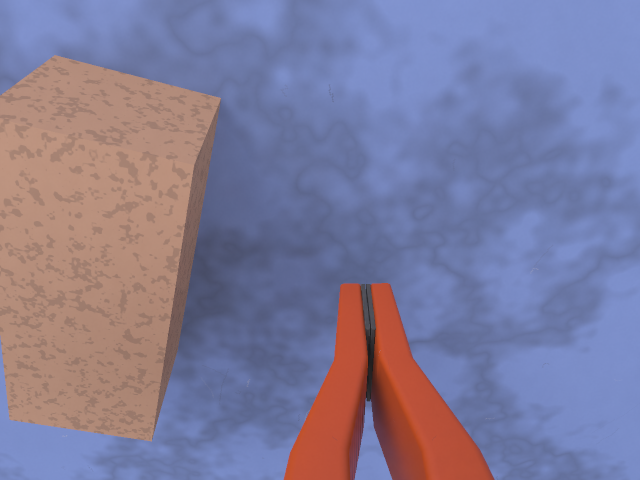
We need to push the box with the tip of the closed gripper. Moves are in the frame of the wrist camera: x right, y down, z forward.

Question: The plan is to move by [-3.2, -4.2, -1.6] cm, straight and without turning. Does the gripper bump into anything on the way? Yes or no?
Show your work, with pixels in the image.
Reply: Path of the gripper's tip: [363, 321] to [219, 134]
Height above the table: 1.6 cm to 0.4 cm
After 4.2 cm, a finger hits the box at [186, 194].
Answer: Yes

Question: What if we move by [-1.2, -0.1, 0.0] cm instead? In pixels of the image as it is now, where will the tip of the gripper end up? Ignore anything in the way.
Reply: [312, 319]
